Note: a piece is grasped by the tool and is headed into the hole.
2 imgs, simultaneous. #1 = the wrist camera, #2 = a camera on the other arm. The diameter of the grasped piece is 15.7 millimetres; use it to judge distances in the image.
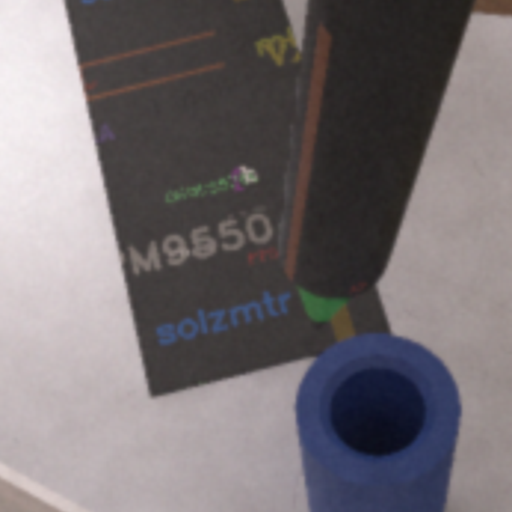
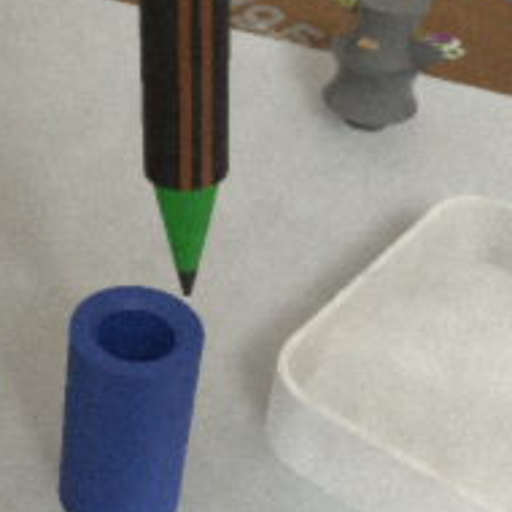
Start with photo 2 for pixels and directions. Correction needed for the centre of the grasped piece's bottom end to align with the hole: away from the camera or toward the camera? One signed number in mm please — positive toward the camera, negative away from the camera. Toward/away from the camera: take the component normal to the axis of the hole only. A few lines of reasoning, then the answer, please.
Photo 2: bottom at (187, 294), hole at (136, 329)
Photo 1: bottom at (316, 325), hole at (377, 407)
Let g be the gap along the axis, d the offset away from photo 2's camera, and s the offset to the right in photo 2
s ≈ 9.2 mm
In photo 2 it looks 7.9 mm out along the axis: 0.74 g + 0.67 d - 0.02 s = 7.9
In photo 1 it looks 13.1 mm out along the axis: 0.41 g - 0.91 d - 0.09 s = 13.1
Solving: g = 17.6 mm, d = -7.4 mm
Final answer: -7.4

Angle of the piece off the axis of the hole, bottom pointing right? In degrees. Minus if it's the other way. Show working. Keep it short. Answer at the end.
Bottom at (187, 294)
50 mm back along its center line: (184, 61)
If it were straight, that would be at (218, 76)
The difference has a component of 34.8 px left
At about 5.75 px/mm, that's 34.8 / 5.75 = 6.1 mm
Its top leans asin(6.1 / 50) = 7° that way, so its bottom points right
Final answer: 7

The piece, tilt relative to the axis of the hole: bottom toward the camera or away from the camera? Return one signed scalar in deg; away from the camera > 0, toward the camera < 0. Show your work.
If it were straight, the piece would be seen about 50° from end-on
It's seen about 56° from end-on
Its top leans 56 - 50 = 6° away from the camera, so its bottom points toward the camera
Final answer: -6

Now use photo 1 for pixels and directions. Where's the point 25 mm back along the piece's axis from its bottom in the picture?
(332, 257)

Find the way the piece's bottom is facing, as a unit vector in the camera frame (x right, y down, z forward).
[-0.03, 0.33, 0.94]

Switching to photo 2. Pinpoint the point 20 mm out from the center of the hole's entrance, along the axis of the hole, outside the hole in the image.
(145, 256)

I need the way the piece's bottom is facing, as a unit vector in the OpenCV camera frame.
[0.06, 0.84, 0.54]

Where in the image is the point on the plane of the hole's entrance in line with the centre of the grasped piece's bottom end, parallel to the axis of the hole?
(178, 359)

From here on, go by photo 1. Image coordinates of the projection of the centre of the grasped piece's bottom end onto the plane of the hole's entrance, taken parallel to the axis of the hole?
(321, 372)
